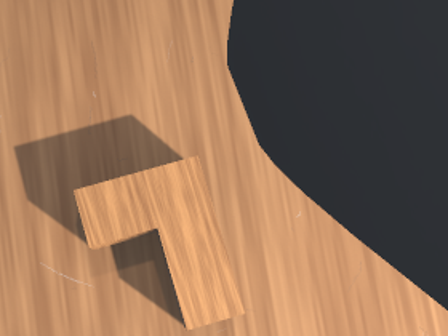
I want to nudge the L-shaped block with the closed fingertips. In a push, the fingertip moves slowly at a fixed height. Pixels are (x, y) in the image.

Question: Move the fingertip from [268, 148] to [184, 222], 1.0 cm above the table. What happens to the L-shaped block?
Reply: It slides along with almost no turn.
